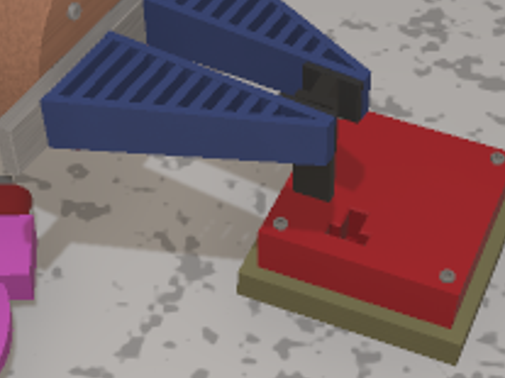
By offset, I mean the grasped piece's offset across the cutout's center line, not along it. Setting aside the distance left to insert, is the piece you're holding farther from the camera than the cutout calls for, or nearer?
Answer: Nearer

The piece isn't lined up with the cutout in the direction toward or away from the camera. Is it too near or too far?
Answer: Too near

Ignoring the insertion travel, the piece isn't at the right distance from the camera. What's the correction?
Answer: Move it farther from the camera.

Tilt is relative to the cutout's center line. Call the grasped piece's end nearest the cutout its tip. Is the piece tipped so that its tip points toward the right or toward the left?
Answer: Its tip points toward the right.

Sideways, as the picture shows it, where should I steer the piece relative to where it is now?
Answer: Further right

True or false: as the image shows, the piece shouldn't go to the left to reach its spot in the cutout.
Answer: True
